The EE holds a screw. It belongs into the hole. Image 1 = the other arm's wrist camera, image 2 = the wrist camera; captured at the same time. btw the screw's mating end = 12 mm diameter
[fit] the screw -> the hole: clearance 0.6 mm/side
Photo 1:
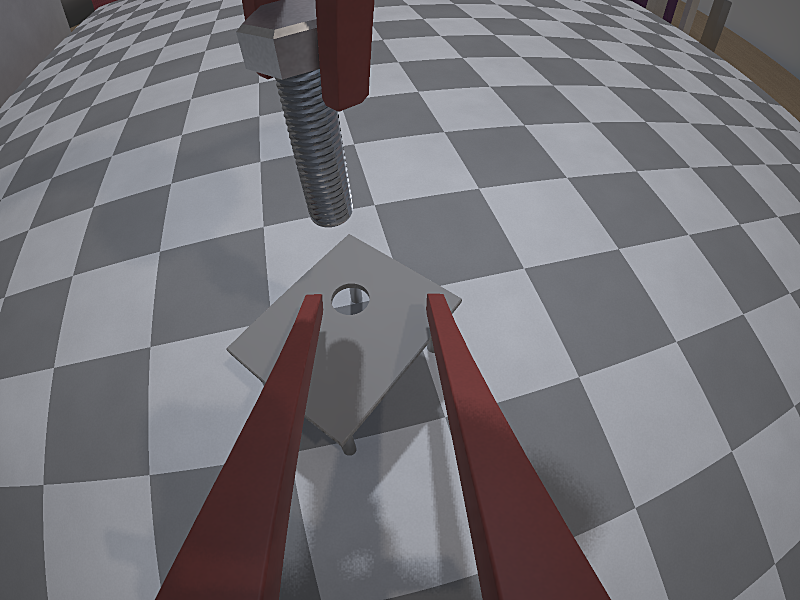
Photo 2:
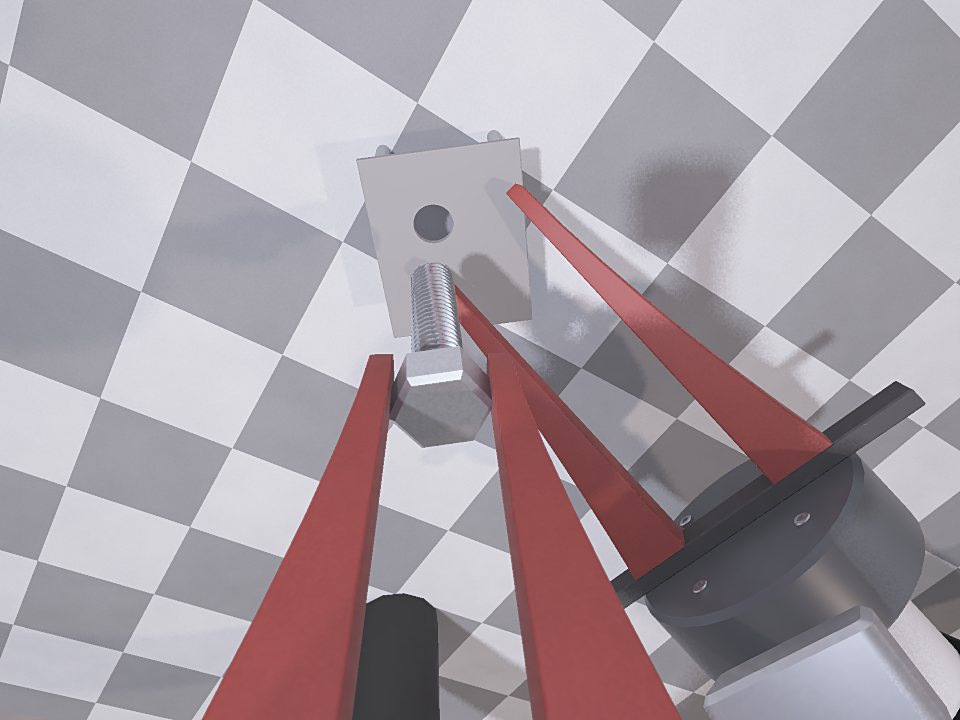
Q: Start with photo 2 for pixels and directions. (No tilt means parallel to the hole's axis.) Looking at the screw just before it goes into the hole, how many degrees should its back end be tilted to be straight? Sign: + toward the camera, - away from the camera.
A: +4.0°

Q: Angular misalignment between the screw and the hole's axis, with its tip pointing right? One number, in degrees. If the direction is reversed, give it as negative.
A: -1.2

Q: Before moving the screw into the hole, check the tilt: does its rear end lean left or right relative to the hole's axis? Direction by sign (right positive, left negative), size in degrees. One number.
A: 1.2

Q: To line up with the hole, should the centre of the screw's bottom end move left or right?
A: Right

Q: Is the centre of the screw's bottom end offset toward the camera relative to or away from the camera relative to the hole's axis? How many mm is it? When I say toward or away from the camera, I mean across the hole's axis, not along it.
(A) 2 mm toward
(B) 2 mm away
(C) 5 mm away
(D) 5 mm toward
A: B

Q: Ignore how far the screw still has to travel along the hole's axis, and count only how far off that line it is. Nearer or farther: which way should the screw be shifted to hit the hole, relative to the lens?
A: Nearer
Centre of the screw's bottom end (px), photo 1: (331, 212)
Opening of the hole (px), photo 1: (350, 298)
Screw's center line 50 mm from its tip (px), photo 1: (296, 38)
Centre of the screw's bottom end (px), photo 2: (432, 280)
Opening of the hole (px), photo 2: (433, 224)
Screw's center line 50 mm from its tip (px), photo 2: (440, 395)
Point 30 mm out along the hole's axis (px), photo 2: (434, 259)
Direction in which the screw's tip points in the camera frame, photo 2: [-0.09, -0.58, 0.81]
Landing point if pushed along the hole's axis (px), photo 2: (430, 229)
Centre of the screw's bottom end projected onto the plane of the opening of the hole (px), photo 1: (344, 300)
